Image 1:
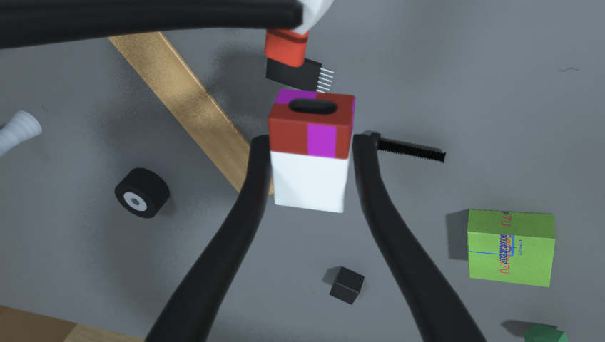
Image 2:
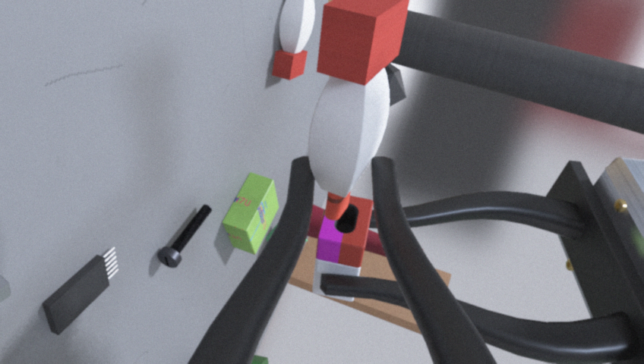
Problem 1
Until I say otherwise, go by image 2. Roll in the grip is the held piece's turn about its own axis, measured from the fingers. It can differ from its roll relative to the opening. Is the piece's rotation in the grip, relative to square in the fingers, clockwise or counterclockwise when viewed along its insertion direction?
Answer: Clockwise
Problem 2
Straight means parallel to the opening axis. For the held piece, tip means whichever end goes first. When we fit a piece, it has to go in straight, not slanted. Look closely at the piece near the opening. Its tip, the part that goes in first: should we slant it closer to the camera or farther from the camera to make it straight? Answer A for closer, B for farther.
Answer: B
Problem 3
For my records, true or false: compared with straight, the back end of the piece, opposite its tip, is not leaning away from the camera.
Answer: False
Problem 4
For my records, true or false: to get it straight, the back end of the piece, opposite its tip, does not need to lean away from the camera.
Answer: True
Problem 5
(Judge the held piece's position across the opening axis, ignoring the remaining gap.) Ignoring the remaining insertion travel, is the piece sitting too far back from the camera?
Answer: No.
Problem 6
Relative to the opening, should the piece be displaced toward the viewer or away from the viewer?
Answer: Away from the viewer
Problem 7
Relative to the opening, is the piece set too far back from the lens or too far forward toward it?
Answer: Too far forward toward the lens, 8.1 mm.
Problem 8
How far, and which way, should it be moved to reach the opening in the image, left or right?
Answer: 3.6 mm right
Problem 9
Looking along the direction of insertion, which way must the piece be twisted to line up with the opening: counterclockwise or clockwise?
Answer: counterclockwise
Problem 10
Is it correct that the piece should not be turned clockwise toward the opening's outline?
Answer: Yes
